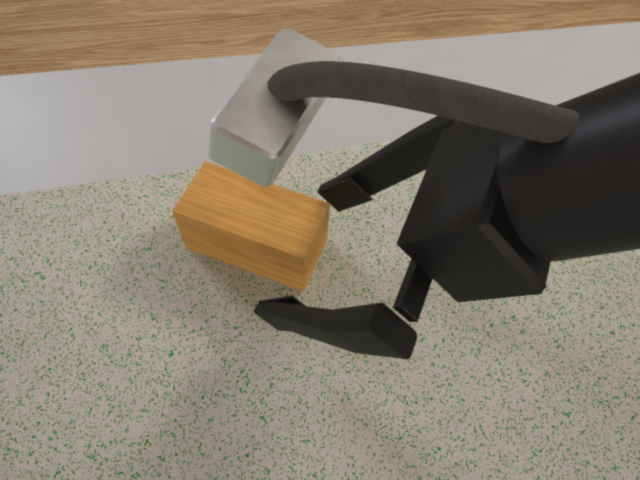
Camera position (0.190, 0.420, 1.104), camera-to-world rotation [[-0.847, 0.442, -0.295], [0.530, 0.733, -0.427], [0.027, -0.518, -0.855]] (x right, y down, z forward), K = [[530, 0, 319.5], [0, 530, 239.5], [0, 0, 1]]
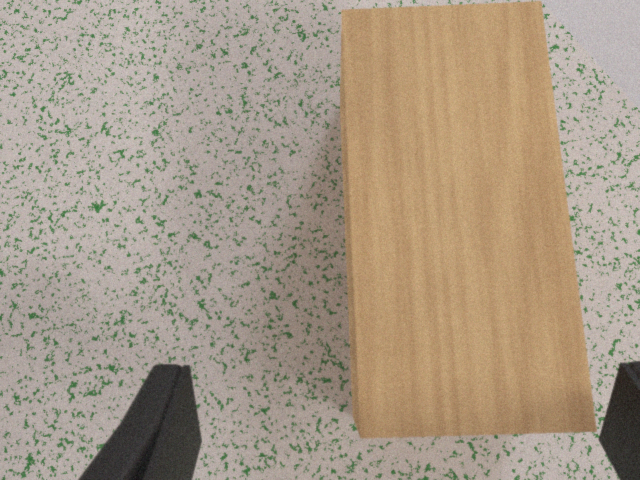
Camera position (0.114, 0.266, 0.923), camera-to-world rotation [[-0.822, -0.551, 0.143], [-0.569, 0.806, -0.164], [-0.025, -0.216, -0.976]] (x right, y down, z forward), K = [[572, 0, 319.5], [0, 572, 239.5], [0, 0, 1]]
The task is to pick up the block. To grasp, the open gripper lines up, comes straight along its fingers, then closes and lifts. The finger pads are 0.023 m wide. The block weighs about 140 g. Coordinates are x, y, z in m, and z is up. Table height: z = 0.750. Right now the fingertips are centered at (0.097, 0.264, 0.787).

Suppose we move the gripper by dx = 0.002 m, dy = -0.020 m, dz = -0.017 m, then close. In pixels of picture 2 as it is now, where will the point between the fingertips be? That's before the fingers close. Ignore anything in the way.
(429, 328)

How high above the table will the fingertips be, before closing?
0.021 m

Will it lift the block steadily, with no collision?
Yes.
